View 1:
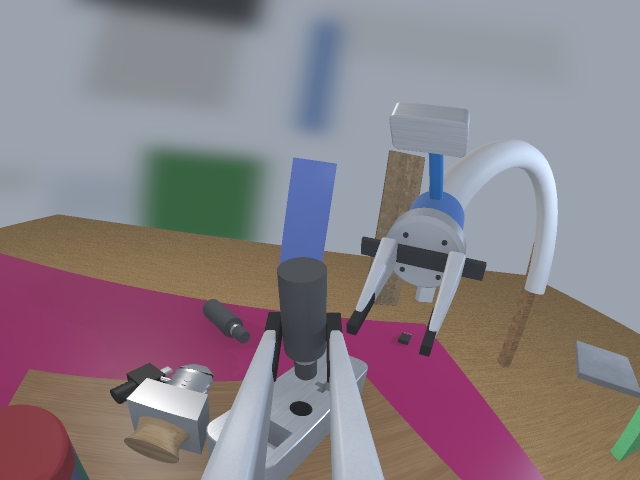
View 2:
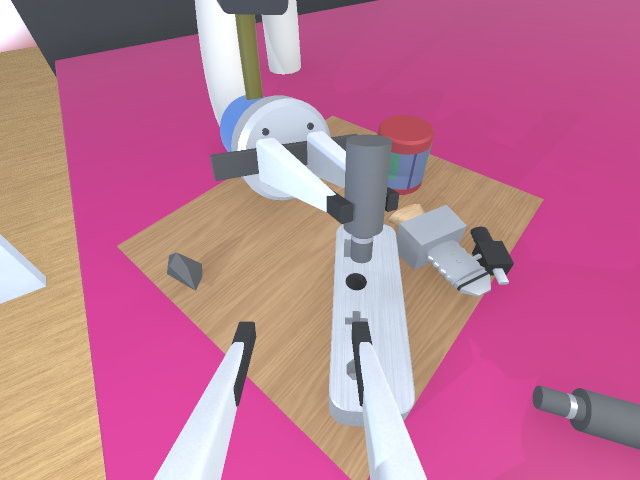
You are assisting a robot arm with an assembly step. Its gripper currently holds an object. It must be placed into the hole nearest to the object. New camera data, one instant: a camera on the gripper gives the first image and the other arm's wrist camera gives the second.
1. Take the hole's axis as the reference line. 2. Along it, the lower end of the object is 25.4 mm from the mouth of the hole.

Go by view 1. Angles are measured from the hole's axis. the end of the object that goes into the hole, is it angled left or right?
right
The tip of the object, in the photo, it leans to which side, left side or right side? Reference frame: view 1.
right
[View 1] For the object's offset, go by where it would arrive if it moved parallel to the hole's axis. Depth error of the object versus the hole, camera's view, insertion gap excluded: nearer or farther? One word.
farther
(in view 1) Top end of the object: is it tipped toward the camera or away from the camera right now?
toward
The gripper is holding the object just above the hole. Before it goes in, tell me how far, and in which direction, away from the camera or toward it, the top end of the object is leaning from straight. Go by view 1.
15 degrees, toward the camera
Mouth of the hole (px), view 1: (301, 408)
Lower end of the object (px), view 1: (306, 372)
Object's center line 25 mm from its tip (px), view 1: (304, 339)
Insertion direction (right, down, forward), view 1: [-0.14, 0.97, 0.19]
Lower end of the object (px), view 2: (360, 257)
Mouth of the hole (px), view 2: (356, 281)
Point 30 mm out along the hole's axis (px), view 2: (359, 250)
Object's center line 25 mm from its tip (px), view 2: (363, 217)
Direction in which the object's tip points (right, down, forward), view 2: [0.01, 0.85, 0.53]
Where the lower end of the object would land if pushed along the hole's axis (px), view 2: (358, 283)
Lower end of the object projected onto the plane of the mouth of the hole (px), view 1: (300, 406)
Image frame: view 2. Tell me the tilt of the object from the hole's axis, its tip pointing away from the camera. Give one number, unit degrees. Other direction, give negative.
-16
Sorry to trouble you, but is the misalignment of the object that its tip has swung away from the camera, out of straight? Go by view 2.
No
